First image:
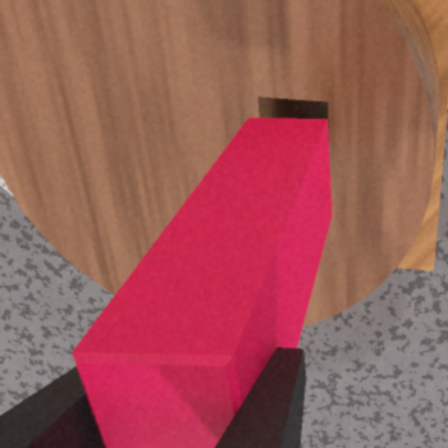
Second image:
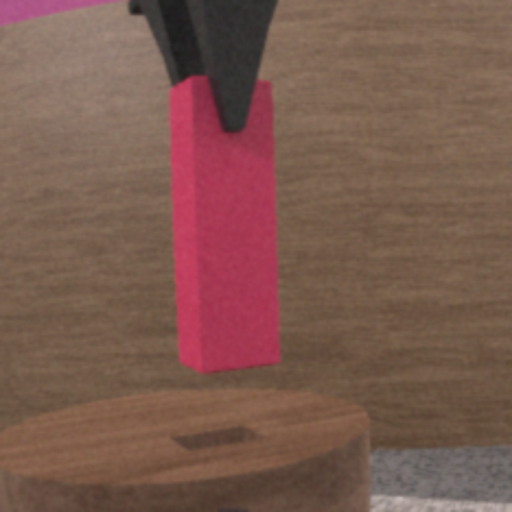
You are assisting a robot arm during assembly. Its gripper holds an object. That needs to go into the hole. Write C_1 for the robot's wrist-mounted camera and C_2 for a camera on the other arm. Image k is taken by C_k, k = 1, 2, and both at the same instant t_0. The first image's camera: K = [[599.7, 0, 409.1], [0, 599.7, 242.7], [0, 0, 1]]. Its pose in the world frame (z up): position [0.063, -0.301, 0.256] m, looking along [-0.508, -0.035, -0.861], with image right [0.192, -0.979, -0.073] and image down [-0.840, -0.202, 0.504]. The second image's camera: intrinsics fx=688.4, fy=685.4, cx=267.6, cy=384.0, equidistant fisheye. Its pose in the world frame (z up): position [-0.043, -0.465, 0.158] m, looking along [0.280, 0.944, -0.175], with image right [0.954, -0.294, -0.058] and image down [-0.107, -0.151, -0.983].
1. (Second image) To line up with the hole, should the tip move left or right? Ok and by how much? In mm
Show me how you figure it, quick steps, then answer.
Tip at (229, 364), hole at (217, 437)
Gap along the axis ≈ 22.1 mm
Pushed straight in, it lands at (234, 439)
Its miss has a component of 16.6 px right
Scale that way ≈ 3.4 px/mm
Offset = 16.6 / 3.4 = 4.9 mm
Final answer: 4.9 mm left
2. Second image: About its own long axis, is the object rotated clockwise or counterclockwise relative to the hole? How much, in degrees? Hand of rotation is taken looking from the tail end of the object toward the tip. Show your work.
Across its tip, its midline runs from (193, 369) to (263, 360)
Matched to the hole, that would run from (192, 369) to (264, 360)
So it's rolled about 2° counterclockwise
Final answer: 2 deg counterclockwise
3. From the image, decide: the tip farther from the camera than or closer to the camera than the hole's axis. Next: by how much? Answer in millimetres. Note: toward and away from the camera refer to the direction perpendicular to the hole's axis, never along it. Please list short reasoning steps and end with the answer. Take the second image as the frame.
The second image: tip at (229, 364), hole at (217, 437)
The first image: tip at (292, 166), hole at (294, 144)
Let g be the gap along the axis, d the offset away from the second image's camera, and s the offset to the right in the second image
s ≈ 4.9 mm
In the second image it looks 20.6 mm out along the axis: 0.97 g + 0.25 d = 20.6
In the first image it looks 2.4 mm across the axis (right is positive): -0.98 d - 0.21 s = 2.4
Solving: g = 22.1 mm, d = -3.5 mm
Final answer: 3.5 mm closer
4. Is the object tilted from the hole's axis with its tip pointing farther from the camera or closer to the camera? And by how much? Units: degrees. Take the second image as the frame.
3 deg farther
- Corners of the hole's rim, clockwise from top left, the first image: (257, 96), (328, 101), (329, 188), (264, 183)
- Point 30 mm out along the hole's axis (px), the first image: (263, 192)
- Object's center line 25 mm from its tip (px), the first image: (269, 216)
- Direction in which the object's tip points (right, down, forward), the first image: [0.01, -0.50, 0.86]
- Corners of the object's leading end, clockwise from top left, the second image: (183, 364), (251, 356), (276, 364), (203, 374)
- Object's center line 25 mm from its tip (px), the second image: (225, 277)
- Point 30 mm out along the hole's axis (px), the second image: (210, 337)
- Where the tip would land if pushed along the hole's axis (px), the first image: (313, 133)
